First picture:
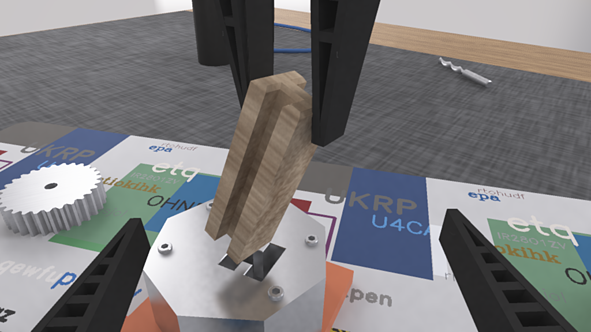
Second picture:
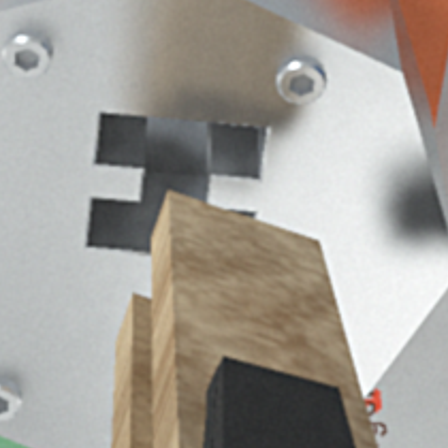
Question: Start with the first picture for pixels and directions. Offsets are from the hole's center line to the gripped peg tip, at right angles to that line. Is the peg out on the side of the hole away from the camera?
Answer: No
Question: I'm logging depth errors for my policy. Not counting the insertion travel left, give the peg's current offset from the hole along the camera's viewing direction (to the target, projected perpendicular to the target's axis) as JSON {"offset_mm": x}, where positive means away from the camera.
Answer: {"offset_mm": -2.5}
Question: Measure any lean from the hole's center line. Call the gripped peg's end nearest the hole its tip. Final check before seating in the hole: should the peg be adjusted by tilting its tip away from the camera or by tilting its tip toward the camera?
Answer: It should be adjusted by tilting its tip 12.0° toward the camera.
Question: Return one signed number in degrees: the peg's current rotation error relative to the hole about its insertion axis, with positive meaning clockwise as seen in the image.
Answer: 13.2
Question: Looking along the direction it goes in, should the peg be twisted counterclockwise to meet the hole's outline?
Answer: Yes.
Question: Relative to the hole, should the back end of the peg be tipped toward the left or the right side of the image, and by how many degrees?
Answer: Toward the left side, 16.8 degrees
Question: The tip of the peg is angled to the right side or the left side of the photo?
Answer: It is angled to the left side.
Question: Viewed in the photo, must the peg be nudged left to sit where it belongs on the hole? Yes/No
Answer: No
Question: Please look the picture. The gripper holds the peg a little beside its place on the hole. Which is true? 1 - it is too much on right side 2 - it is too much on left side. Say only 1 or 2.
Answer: 2
